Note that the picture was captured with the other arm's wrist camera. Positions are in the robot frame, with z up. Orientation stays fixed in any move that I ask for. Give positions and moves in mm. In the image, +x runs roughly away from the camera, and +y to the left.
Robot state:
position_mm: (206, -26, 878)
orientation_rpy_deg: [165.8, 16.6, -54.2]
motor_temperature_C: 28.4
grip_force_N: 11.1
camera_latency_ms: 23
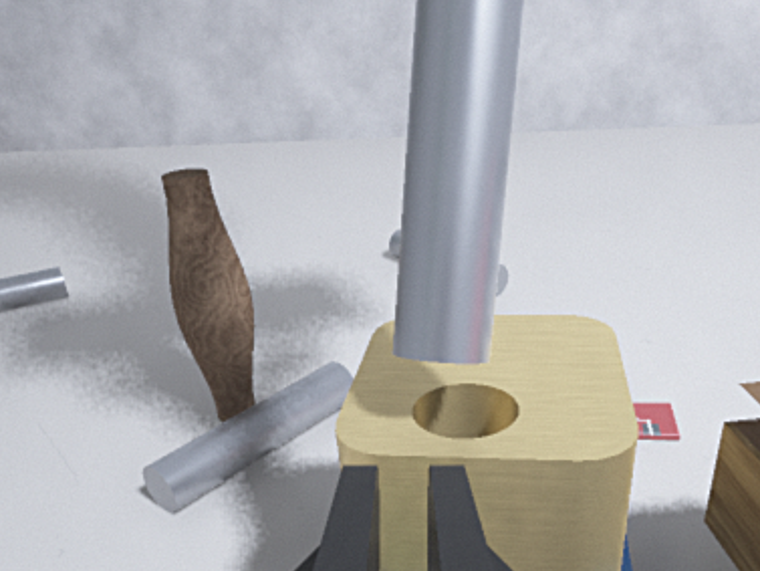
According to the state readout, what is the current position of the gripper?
(206, -26, 878)
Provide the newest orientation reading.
[165.8, 16.6, -54.2]
